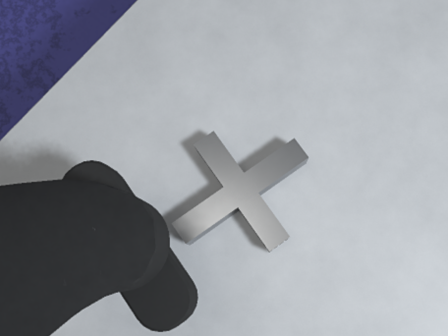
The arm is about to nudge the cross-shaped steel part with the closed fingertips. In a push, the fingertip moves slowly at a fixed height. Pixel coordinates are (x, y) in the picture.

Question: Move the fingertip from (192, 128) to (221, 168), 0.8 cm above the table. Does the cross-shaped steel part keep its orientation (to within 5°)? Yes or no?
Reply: Yes
